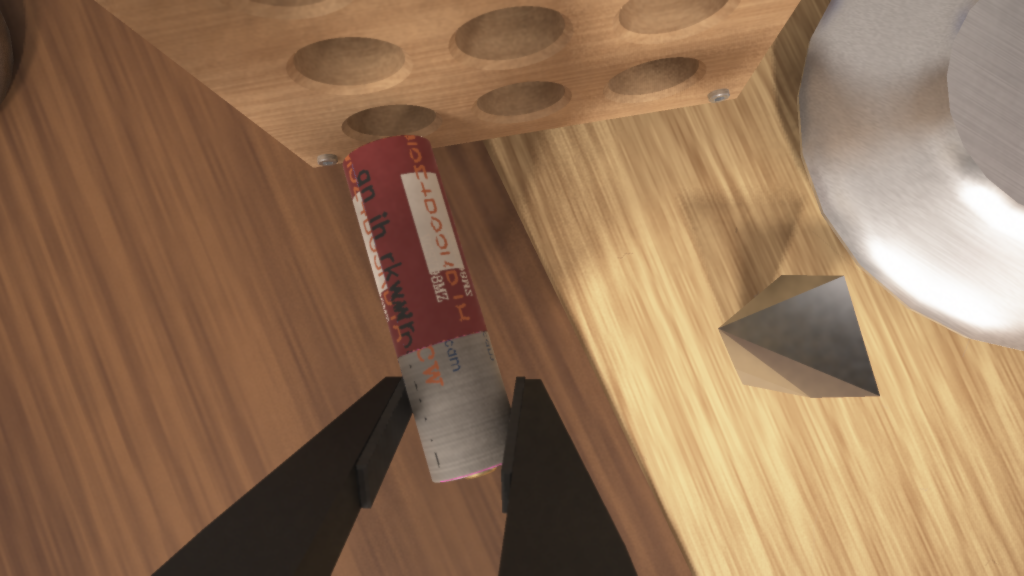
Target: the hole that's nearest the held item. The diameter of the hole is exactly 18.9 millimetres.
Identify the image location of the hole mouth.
(392, 125)
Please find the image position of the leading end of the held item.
(386, 154)
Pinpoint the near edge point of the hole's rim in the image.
(390, 107)
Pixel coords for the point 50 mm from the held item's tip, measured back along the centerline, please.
(456, 391)
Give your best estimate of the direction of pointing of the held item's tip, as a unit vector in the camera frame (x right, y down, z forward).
[-0.30, -0.95, 0.13]
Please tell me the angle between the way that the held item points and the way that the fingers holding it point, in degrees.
66.3 deg
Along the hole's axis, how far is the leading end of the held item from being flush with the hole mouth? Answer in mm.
8 mm
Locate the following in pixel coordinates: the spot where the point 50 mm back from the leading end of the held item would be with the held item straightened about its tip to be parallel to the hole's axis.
(416, 400)
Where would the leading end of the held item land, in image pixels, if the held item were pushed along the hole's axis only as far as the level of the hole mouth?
(382, 114)
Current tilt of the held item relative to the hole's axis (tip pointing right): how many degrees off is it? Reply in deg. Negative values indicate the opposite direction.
-9.0
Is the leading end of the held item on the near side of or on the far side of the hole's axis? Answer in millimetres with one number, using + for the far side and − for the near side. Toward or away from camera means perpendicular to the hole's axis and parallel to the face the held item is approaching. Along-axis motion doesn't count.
-6
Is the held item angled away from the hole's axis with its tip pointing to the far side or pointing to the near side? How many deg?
Far side, 1.9 deg
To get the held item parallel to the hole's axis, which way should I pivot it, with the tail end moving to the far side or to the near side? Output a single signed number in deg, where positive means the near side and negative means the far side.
-1.9
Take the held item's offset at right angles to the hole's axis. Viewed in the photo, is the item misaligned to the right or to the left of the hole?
Left
